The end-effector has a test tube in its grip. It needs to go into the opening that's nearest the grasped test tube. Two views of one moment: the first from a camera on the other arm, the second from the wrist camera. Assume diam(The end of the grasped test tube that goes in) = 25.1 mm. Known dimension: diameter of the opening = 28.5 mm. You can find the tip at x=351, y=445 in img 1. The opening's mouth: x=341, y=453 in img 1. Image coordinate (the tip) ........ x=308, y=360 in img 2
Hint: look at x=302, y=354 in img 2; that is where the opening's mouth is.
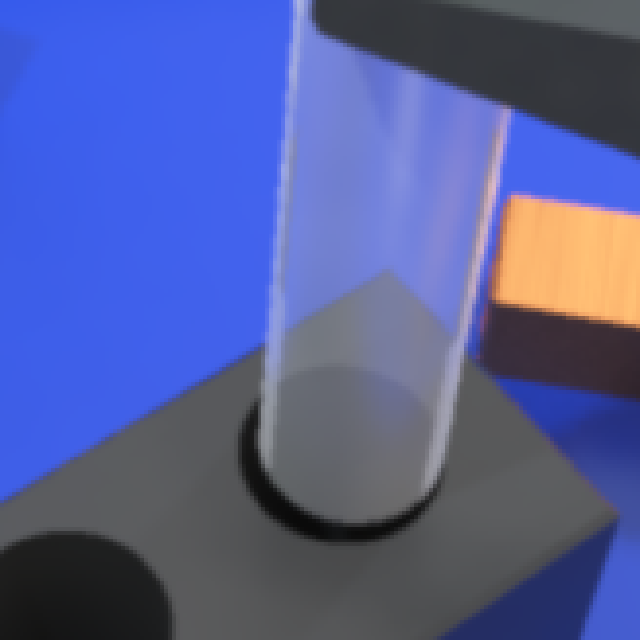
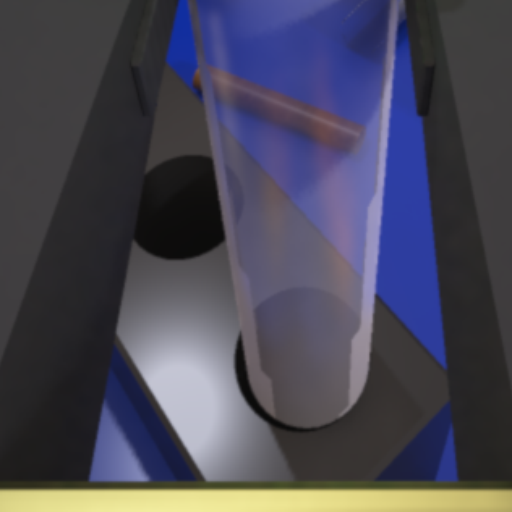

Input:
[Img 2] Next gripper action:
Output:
Move the test tube 0.14 cm further from the camera. Then slide it straight in.
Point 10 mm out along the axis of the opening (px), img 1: x=346, y=414
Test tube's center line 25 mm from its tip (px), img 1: x=364, y=345
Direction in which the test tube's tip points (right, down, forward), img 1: [0.00, 0.61, 0.79]
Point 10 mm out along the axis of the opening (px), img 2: x=301, y=333
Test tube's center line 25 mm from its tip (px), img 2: x=306, y=304
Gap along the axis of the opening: 0.01 cm
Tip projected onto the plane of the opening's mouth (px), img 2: x=308, y=361
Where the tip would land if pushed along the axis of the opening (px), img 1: x=350, y=446
